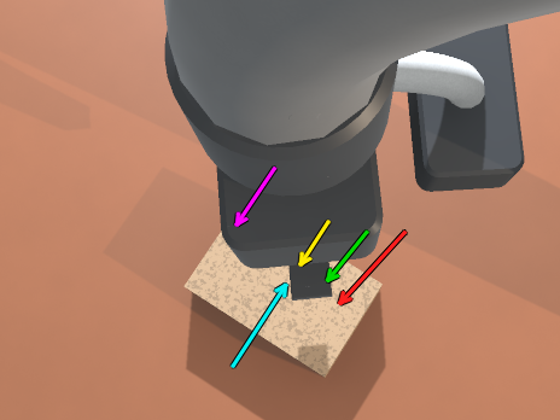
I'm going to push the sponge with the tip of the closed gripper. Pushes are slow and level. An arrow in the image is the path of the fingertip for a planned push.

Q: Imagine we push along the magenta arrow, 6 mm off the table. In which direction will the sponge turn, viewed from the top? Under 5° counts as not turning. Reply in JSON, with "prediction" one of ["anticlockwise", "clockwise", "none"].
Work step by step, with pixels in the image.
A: The push goes from (274, 168) to (237, 224).
In the image, it goes mostly down.
The center of mass is at (284, 288).
The push's line passes left of the center of mass.
Pushing down, left of the center of mass, turns it counterclockwise.
Answer: {"prediction": "anticlockwise"}
